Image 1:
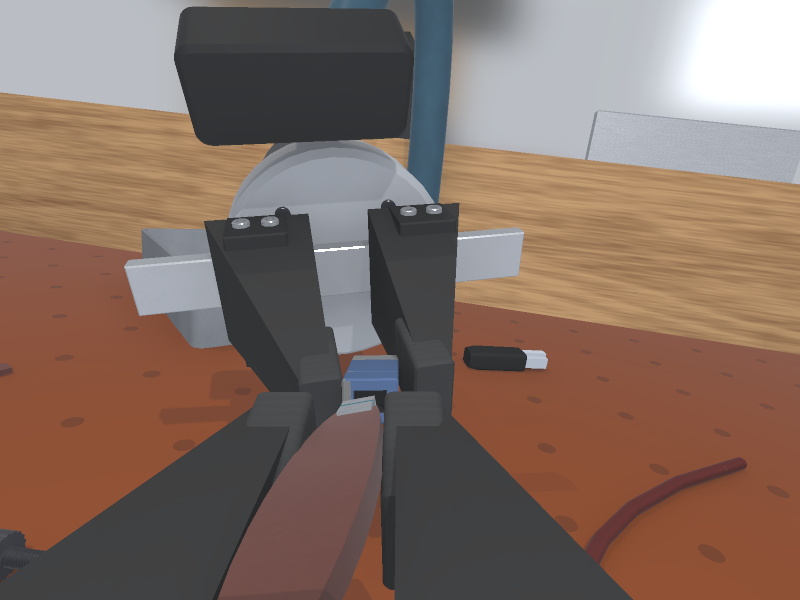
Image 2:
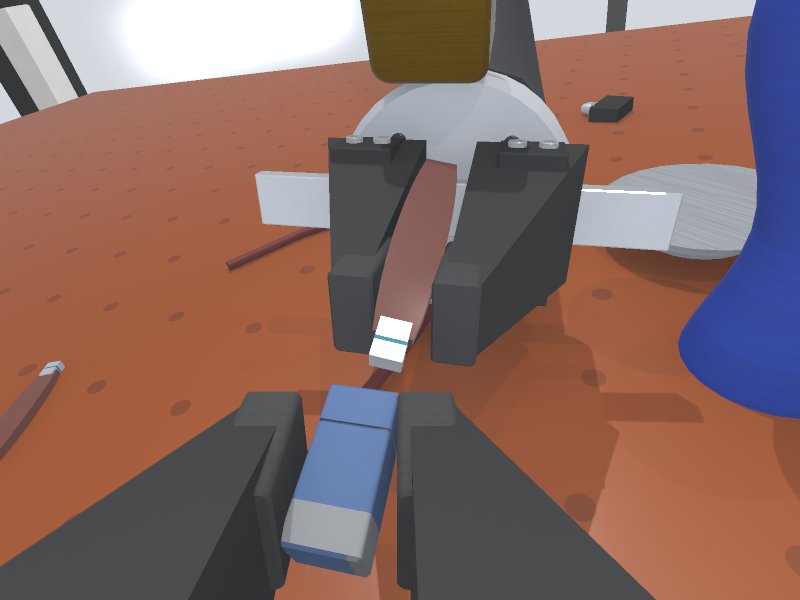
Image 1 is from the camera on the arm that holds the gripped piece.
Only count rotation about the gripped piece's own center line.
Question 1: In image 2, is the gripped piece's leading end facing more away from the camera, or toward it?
Toward

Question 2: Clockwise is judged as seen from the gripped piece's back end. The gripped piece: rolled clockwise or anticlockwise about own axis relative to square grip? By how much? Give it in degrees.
Anticlockwise, 10.3 deg

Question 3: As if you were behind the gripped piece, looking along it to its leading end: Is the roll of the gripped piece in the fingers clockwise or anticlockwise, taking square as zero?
Anticlockwise
